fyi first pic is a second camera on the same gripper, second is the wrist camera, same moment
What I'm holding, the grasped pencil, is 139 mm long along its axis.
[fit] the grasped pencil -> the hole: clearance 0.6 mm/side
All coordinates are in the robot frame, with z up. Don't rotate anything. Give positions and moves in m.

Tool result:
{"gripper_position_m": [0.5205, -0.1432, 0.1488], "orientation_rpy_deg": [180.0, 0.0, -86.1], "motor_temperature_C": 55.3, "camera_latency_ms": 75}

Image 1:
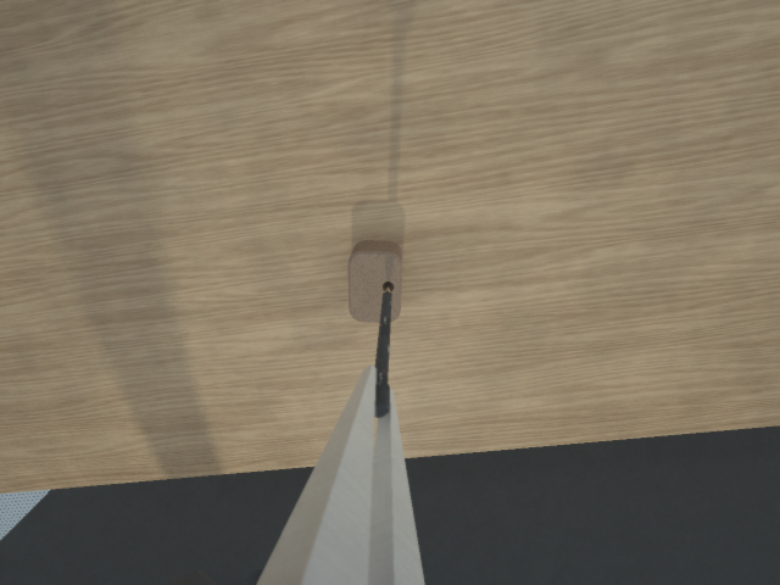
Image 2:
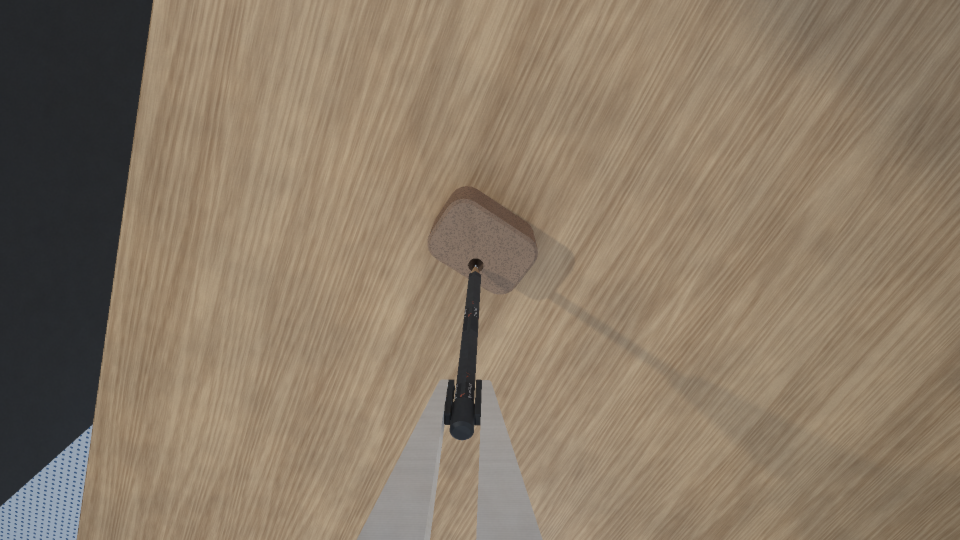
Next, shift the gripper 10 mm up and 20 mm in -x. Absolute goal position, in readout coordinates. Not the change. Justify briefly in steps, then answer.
Now at [0.5205, -0.1432, 0.1488]
Move by [-0.0200, 0.0000, 0.0100]
x: 0.5205 - 0.0200 = 0.5005
y: -0.1432 + 0.0000 = -0.1432
z: 0.1488 + 0.0100 = 0.1588
So: [0.5005, -0.1432, 0.1588]
